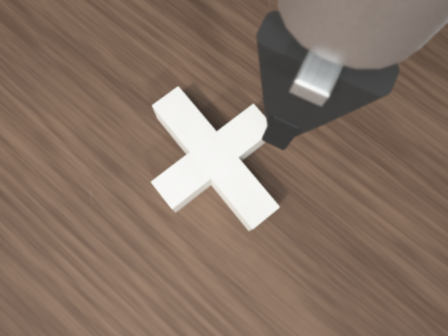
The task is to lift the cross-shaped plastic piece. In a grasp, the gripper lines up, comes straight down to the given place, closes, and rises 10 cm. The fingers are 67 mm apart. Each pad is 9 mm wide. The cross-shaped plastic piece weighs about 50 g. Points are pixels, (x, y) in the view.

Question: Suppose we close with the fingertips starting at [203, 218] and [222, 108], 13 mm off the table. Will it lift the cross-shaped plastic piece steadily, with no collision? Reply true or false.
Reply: true
